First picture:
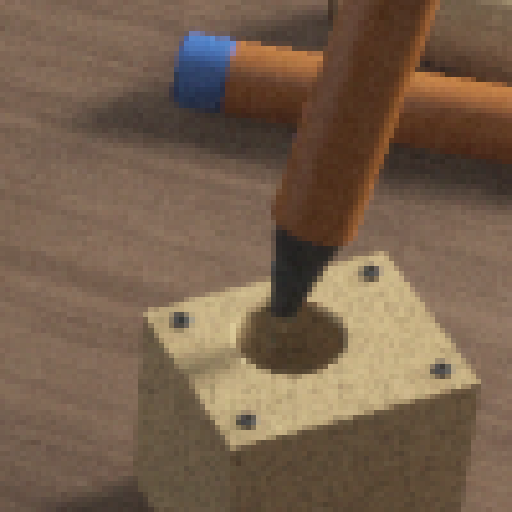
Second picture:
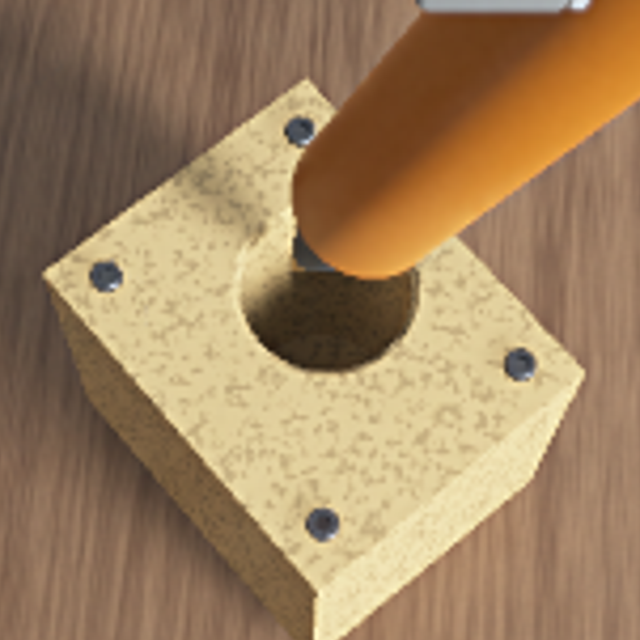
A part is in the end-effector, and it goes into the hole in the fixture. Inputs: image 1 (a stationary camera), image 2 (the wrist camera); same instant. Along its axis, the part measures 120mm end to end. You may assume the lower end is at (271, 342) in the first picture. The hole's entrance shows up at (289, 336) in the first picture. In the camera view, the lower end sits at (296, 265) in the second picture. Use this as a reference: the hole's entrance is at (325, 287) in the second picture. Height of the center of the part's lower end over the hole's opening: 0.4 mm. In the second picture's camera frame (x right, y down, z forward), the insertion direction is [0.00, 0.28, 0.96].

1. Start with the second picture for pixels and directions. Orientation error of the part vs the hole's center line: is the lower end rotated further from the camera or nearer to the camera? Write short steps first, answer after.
Lower end at (296, 265)
50 mm back along its center line: (452, 120)
If it were straight, that would be at (298, 24)
The difference has a component of 76.0 px nearer to the camera
At about 9.84 px/mm, that's 76.0 / 9.84 = 7.7 mm
Its upper end leans asin(7.7 / 50) = 9° that way, so its lower end points further from the camera
So: further

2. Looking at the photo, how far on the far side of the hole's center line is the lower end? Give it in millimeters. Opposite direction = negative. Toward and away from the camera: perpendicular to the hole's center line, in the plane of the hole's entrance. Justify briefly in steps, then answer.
The second picture: lower end at (296, 265), hole at (325, 287)
The first picture: lower end at (271, 342), hole at (289, 336)
Let g be the gap along the axis, d the offset away from the second picture's camera, and s the offset to the right in the second picture
s ≈ -3.6 mm
In the second picture it looks 2.5 mm out along the axis: 0.41 g + 0.91 d + 0.02 s = 2.5
In the first picture it looks -1.6 mm out along the axis: 0.76 g + 0.15 d + 0.63 s = -1.6
Solving: g = 0.4 mm, d = 2.7 mm
So: 2.7

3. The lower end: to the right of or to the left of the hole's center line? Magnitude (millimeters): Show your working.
Lower end at (296, 265), hole at (325, 287)
Gap along the axis ≈ 0.4 mm
Pushed straight in, it lands at (296, 266)
Its miss has a component of 29.9 px to the left
Scale that way ≈ 8.28 px/mm
Offset = 29.9 / 8.28 = 3.6 mm
So: left, 3.6 mm

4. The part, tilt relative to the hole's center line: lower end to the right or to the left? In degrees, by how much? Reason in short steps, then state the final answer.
Lower end at (296, 265)
50 mm back along its center line: (452, 120)
If it were straight, that would be at (298, 24)
The difference has a component of 156.6 px to the right
At about 11.19 px/mm, that's 156.6 / 11.19 = 14.0 mm
Its upper end leans asin(14.0 / 50) = 16° that way, so its lower end points to the left
So: left, 16°

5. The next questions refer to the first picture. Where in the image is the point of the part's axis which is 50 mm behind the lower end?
(352, 110)

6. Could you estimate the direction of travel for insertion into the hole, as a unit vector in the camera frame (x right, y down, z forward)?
[0.02, 0.71, 0.71]

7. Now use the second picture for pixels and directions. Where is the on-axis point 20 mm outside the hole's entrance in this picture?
(330, 210)

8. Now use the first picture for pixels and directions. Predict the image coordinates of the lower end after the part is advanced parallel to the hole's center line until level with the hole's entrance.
(271, 344)

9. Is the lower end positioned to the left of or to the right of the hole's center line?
left

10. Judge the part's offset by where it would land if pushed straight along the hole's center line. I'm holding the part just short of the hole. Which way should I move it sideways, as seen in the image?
Right.
